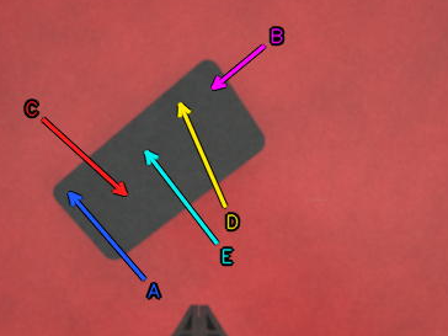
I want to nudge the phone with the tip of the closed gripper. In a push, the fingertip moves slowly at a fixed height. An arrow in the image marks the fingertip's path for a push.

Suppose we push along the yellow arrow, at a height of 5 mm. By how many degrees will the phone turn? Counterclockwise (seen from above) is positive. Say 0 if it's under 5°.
39
